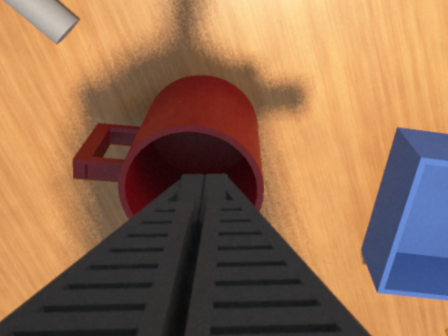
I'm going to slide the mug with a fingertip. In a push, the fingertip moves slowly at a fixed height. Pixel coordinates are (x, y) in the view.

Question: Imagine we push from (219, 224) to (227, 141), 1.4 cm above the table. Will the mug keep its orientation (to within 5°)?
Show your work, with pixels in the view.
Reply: In the view, it goes mostly up.
The center of mass is at (188, 150). Projected to the push's height, it's at (191, 135).
The push's line passes right of the center of mass.
Pushing up, right of the center of mass, turns it counterclockwise.
Answer: No
